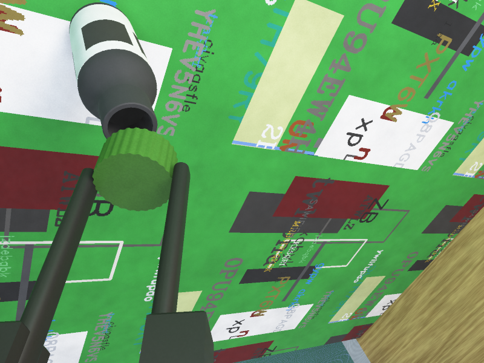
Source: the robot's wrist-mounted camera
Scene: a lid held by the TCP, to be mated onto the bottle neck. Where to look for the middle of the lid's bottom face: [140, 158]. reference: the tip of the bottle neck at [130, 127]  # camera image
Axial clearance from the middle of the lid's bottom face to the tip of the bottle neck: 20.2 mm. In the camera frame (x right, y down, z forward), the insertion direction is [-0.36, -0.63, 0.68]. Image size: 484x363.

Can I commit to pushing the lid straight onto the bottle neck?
No. Tilt the lid's back end 20 deg right, pivoting on its leading end. Move the lid 3 mm closer to the camera. Then slide it straight on.
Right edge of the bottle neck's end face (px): [156, 120]
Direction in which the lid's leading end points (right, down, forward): [-0.03, -0.68, 0.73]
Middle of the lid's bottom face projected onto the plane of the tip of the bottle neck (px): [132, 132]
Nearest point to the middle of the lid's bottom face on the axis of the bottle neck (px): [138, 151]
